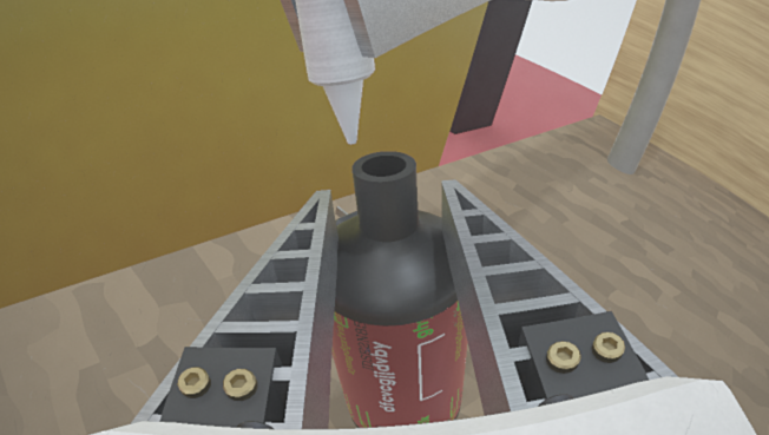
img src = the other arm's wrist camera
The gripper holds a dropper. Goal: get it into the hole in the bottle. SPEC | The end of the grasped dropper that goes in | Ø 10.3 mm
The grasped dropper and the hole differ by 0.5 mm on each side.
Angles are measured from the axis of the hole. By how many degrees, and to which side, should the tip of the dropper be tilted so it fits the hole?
2° to the left
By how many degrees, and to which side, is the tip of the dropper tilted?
2° to the right
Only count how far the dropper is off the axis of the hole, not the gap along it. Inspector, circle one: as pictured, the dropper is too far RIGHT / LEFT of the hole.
Left
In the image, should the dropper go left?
No
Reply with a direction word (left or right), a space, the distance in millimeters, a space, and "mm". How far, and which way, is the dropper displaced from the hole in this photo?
left 7 mm
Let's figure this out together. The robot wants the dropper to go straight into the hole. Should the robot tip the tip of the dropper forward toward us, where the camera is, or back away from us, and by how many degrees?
Back away from us, 2 degrees.
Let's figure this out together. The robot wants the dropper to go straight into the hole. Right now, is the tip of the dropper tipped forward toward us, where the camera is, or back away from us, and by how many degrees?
Forward toward us, 2 degrees.
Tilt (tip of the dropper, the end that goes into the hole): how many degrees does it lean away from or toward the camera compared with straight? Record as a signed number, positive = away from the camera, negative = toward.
-2°
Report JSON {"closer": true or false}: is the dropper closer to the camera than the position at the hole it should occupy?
{"closer": false}
